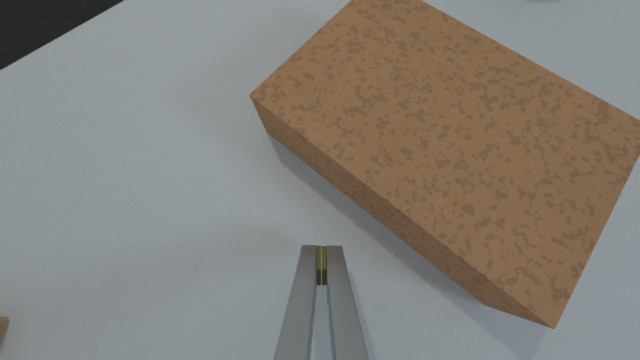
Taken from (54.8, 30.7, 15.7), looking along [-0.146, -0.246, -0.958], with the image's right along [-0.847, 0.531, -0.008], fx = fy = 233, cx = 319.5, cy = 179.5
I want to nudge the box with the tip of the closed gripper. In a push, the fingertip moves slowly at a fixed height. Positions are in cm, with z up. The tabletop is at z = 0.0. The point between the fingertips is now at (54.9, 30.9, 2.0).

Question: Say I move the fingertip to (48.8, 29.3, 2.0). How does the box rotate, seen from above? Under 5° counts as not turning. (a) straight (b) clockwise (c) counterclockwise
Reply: a

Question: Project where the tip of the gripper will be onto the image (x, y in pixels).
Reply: (391, 175)

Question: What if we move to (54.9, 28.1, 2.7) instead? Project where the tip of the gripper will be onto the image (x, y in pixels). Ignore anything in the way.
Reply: (295, 209)

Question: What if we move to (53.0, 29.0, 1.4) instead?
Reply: (331, 209)

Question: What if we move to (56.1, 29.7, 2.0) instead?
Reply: (292, 246)

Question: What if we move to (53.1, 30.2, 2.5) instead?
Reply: (341, 223)
